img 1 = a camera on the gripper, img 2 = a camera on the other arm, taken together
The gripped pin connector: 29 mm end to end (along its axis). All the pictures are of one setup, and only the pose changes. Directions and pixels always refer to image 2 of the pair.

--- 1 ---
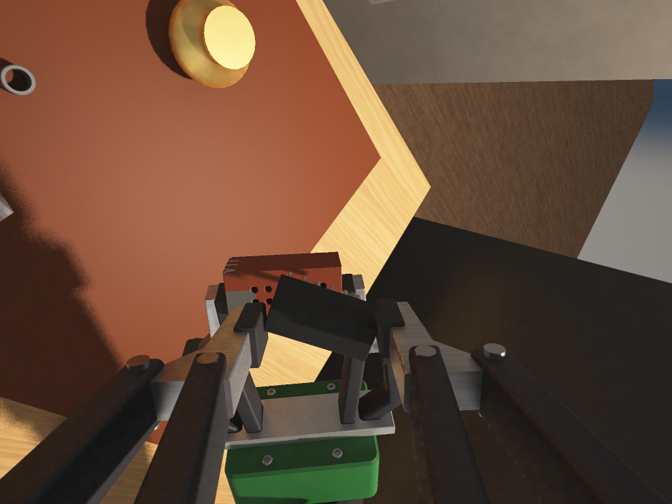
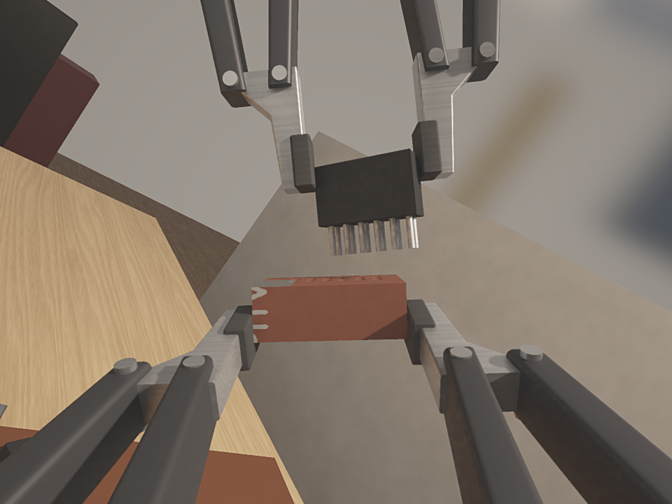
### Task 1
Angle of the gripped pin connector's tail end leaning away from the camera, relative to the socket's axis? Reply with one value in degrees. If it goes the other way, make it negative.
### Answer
3
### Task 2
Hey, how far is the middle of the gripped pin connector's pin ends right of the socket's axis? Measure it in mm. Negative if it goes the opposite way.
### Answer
12.1
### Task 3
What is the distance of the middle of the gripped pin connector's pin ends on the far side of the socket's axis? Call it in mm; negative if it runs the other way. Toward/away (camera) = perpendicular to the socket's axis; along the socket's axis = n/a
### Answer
3.9
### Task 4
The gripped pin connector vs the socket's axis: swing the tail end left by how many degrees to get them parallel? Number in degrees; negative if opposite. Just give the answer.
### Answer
-4
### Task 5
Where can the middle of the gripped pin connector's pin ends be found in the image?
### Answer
[373, 251]
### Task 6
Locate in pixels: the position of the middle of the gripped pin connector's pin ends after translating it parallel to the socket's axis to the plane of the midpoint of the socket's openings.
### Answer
[374, 276]

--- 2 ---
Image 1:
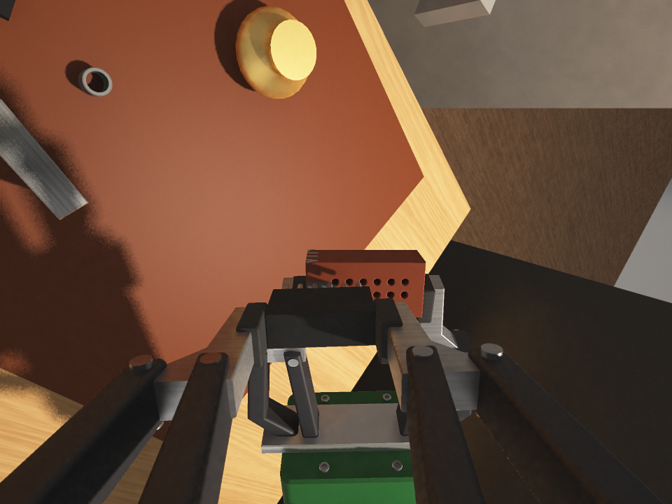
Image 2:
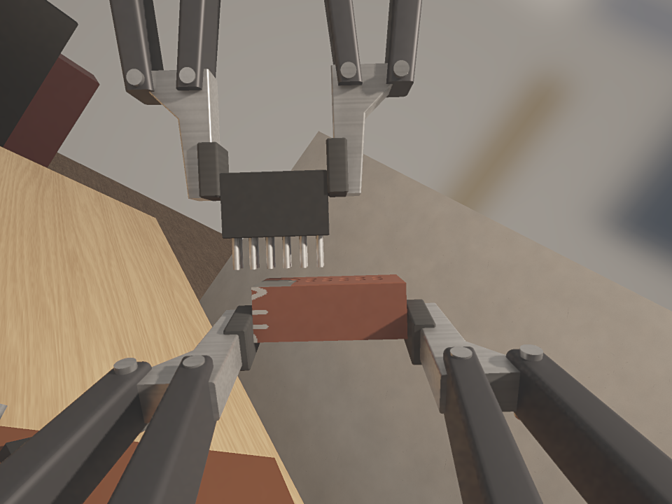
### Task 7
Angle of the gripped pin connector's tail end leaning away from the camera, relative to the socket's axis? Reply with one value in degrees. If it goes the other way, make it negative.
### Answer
0
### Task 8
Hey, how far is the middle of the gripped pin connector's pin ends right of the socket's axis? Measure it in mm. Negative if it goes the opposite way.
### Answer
-17.2
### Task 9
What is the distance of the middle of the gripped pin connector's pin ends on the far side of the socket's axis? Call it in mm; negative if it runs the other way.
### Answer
2.1
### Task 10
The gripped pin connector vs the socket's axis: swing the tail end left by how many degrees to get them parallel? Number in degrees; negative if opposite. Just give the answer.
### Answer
0
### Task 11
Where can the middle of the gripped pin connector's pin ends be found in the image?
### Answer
[279, 267]
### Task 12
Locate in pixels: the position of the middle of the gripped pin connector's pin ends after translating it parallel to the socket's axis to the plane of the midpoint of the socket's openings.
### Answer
[279, 280]

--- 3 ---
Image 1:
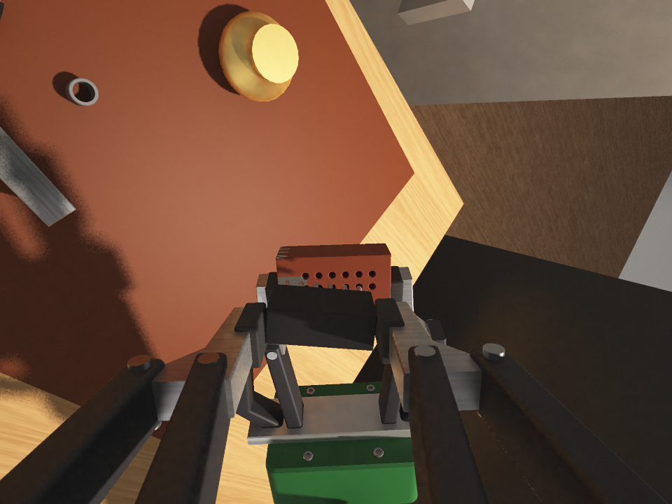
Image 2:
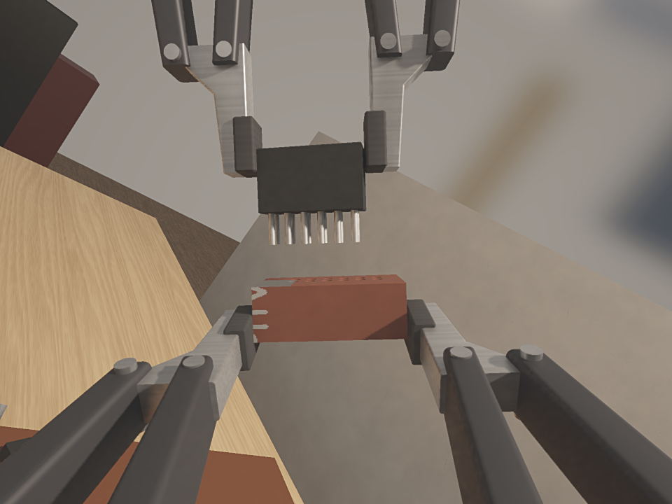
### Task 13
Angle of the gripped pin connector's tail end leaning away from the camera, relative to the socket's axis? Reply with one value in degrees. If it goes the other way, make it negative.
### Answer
0
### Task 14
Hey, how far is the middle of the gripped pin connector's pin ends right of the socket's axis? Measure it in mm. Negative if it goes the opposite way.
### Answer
-6.1
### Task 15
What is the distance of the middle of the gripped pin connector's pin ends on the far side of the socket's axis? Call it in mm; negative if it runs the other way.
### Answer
0.7
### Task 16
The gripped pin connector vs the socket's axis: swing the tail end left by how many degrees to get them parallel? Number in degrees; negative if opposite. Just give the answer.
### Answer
0
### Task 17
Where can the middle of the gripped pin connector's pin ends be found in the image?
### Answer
[314, 243]
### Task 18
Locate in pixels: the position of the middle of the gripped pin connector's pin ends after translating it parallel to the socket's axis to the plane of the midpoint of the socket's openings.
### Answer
[316, 279]

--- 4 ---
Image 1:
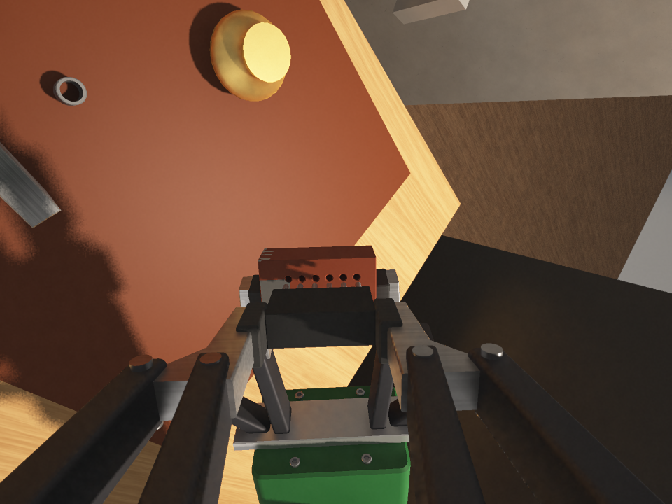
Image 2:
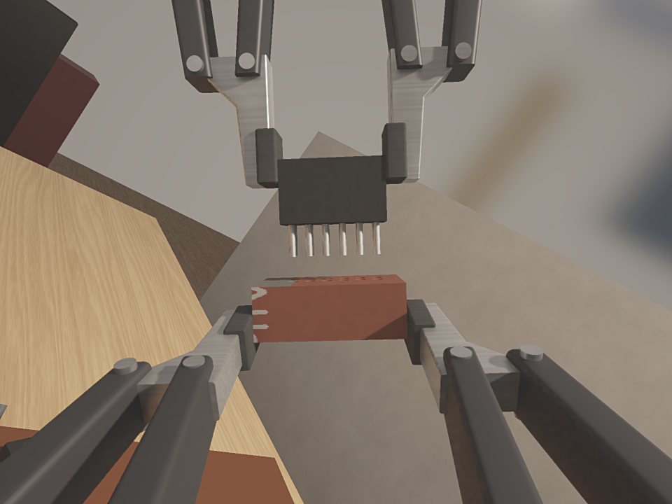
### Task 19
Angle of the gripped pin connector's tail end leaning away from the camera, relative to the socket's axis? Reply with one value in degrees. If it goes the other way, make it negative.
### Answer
0
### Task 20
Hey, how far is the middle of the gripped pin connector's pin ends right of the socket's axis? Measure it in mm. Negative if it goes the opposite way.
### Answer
0.0
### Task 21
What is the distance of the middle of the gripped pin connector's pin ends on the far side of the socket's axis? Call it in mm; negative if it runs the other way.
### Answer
0.0
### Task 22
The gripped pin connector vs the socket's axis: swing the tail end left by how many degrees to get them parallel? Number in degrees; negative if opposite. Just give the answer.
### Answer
0
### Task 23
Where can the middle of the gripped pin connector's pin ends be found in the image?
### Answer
[334, 255]
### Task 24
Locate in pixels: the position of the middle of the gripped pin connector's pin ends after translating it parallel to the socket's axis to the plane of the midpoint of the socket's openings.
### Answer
[335, 279]

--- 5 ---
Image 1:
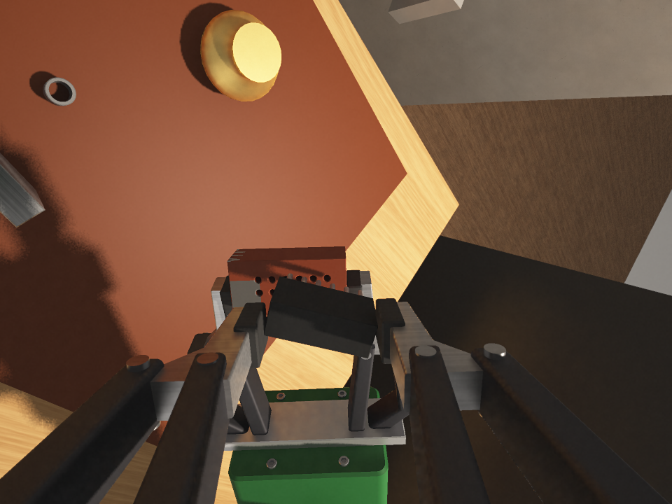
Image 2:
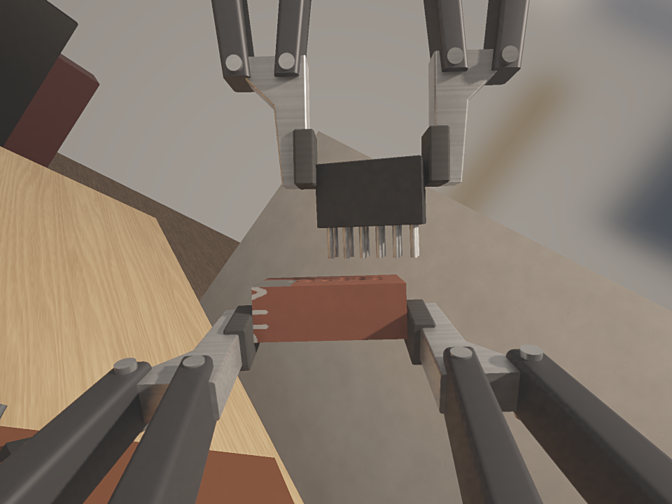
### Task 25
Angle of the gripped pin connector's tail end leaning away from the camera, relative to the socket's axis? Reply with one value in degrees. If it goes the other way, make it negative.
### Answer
-2
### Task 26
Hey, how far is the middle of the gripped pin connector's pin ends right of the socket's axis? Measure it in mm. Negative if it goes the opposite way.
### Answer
11.7
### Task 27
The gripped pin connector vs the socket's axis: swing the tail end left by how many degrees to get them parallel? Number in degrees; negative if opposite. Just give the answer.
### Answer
0
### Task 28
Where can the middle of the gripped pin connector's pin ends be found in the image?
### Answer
[373, 257]
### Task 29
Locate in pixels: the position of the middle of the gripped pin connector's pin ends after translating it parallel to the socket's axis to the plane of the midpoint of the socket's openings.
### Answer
[373, 278]

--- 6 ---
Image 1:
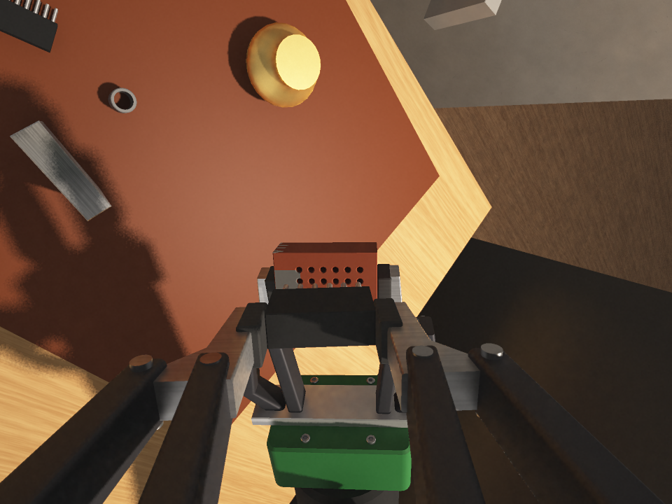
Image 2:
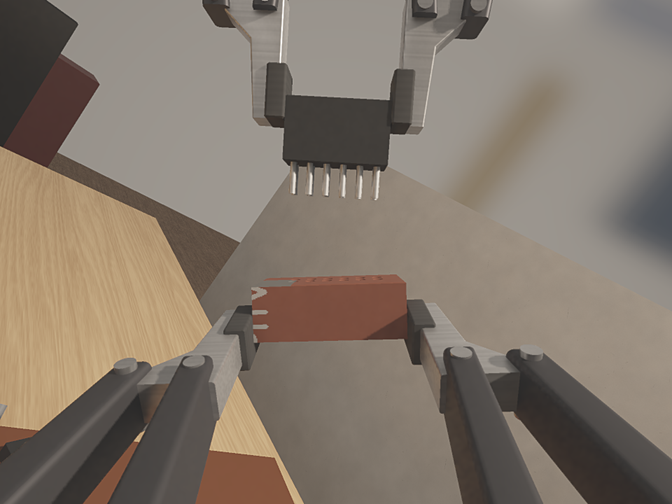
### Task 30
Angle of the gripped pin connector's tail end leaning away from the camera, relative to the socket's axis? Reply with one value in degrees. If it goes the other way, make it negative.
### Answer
-1
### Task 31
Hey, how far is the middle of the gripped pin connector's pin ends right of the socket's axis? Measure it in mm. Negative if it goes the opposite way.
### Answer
0.2
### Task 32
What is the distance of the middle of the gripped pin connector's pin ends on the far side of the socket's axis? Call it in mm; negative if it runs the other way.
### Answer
2.8
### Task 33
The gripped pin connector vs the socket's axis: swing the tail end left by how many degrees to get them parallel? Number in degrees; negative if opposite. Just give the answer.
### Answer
5
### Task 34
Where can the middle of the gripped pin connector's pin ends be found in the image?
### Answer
[333, 196]
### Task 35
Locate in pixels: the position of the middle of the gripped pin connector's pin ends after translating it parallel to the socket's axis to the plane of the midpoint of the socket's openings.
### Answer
[336, 278]
